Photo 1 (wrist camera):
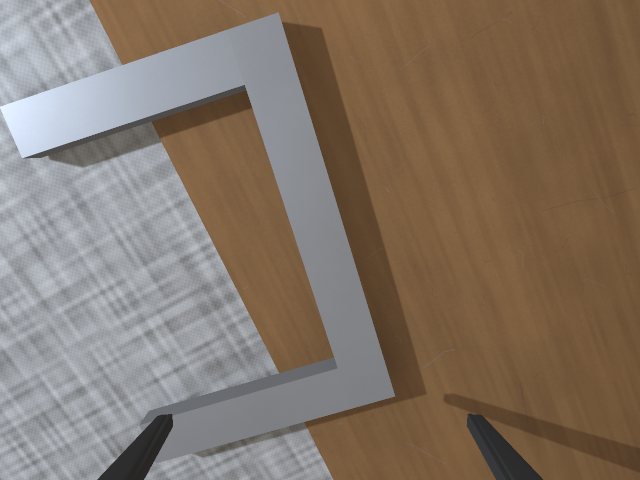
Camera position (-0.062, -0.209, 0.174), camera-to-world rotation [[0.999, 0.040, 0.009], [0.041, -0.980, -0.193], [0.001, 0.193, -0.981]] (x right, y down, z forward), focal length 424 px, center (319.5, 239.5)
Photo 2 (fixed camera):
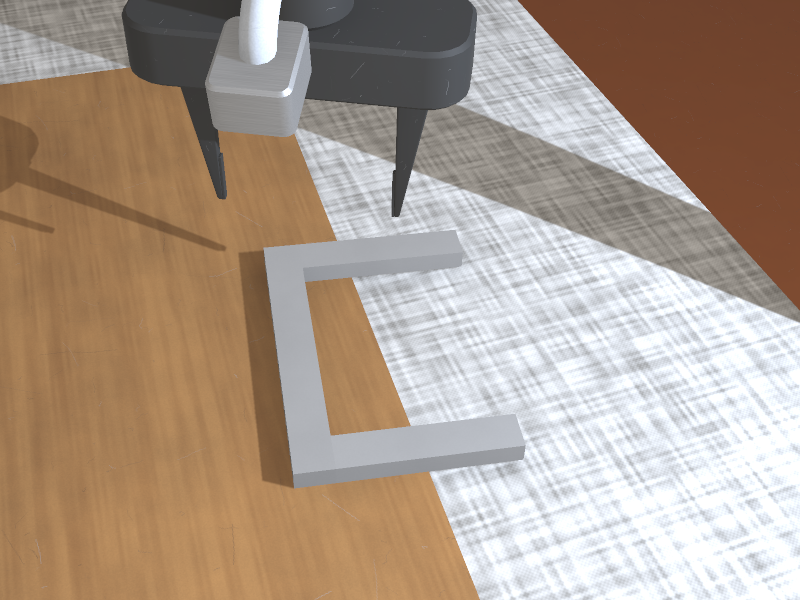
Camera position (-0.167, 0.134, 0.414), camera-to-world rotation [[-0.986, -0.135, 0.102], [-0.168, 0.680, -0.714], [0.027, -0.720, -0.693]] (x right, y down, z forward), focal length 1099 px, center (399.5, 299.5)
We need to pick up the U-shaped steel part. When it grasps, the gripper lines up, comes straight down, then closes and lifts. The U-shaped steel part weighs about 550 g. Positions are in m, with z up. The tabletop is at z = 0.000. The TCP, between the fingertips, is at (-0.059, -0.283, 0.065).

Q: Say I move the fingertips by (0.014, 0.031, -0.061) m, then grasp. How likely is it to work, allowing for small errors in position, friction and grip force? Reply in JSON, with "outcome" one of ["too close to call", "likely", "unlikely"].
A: {"outcome": "too close to call"}

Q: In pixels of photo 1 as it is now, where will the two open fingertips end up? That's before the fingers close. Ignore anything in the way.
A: (255, 263) and (458, 263)

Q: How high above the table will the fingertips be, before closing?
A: 0.005 m

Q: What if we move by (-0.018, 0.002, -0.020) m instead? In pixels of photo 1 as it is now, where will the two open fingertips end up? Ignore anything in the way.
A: (138, 375) and (393, 375)
